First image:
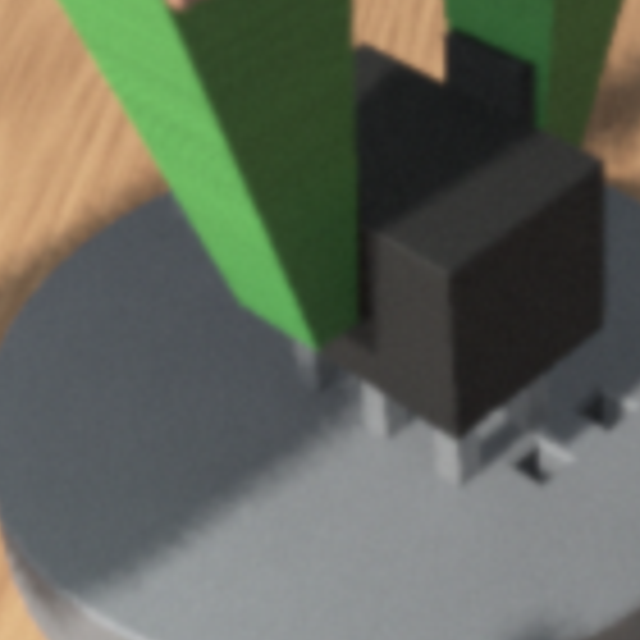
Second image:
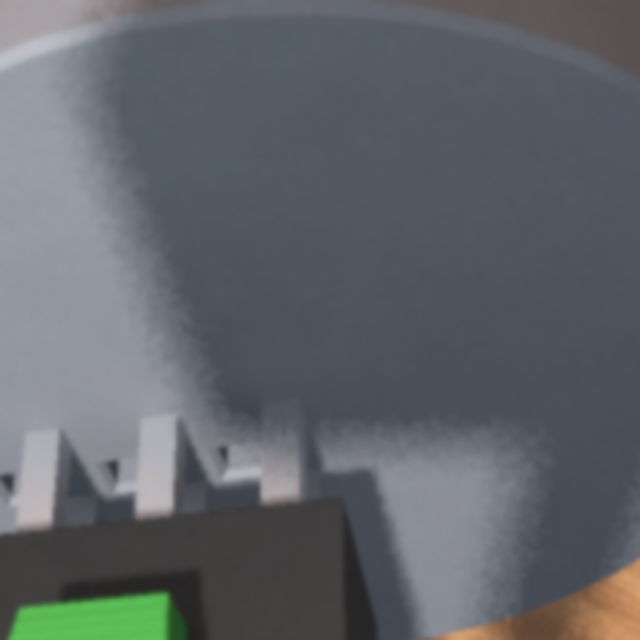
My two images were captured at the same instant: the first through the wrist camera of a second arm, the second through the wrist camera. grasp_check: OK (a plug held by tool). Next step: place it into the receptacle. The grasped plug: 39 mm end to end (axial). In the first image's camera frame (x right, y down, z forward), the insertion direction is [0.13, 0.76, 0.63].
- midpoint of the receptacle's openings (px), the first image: x=498, y=388
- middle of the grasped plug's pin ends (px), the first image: x=420, y=399
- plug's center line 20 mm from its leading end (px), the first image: x=412, y=278
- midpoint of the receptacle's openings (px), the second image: x=147, y=505
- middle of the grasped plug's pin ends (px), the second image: x=179, y=461
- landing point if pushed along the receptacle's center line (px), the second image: x=179, y=457
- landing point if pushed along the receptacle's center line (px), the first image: x=420, y=401
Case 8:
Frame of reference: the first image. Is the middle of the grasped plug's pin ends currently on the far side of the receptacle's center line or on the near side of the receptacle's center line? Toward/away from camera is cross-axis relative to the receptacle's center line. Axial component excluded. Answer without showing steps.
near side
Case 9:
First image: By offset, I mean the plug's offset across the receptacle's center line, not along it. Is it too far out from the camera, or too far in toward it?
Too far in toward the camera, 1.7 mm.
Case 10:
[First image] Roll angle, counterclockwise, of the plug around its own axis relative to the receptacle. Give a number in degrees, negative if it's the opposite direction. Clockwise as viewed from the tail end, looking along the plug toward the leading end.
0
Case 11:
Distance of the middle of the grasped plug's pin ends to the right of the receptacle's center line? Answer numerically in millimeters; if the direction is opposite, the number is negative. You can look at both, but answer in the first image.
-9.7
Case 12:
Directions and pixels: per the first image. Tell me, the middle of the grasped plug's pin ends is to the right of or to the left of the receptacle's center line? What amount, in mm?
9.7 mm left
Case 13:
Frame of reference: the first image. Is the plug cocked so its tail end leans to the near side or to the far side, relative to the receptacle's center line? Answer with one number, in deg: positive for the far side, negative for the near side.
-1
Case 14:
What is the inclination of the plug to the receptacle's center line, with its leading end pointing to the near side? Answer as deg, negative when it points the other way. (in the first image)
-1
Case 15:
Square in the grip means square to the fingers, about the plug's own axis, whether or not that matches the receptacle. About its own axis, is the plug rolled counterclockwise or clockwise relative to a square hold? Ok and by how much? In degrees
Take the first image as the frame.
0°
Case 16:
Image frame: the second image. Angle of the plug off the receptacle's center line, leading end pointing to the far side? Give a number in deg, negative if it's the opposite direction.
1
